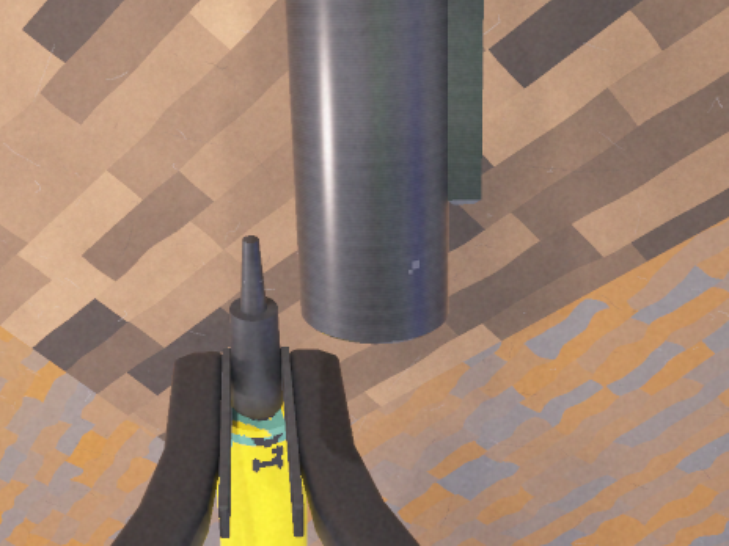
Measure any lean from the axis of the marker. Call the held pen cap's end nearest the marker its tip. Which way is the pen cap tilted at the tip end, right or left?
Right
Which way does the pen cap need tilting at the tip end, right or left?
Left
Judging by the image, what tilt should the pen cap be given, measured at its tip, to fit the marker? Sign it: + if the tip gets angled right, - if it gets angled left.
-2°
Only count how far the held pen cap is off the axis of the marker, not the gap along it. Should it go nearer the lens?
No
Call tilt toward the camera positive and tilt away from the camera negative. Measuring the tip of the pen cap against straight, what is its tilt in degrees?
+7°
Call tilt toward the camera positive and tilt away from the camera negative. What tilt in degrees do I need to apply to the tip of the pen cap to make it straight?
-7°
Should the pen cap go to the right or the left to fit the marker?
It should go to the left.
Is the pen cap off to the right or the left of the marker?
It's off to the right.
